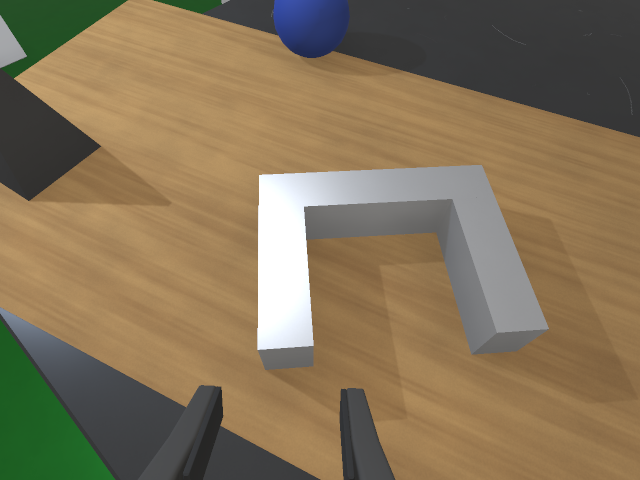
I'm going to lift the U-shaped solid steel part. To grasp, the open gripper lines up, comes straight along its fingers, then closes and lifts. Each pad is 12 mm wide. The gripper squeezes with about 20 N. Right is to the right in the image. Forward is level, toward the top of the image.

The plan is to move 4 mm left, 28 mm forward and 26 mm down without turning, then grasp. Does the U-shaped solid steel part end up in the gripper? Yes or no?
No
